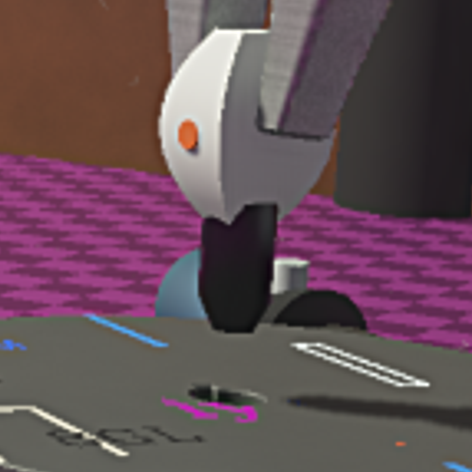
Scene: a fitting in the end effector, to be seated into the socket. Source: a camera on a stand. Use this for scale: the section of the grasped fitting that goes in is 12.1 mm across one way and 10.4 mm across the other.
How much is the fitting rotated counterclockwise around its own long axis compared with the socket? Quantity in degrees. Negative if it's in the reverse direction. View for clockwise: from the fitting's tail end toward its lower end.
8.6
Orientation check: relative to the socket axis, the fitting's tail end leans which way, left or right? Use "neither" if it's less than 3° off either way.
neither
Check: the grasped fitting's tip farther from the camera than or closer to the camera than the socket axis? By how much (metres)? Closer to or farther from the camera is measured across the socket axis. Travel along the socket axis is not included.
Unclear from this view: probably between 0.0050 m closer and 0.0050 m farther. I'd look again from closer, or from another side.
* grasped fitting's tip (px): (232, 330)
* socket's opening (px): (227, 396)
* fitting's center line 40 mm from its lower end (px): (253, 52)
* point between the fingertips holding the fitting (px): (248, 127)
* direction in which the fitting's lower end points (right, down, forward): [-0.06, 0.99, 0.09]
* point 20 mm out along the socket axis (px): (238, 259)
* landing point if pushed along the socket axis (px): (227, 396)
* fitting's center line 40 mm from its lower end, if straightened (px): (255, 52)
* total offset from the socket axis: 0.0000 m
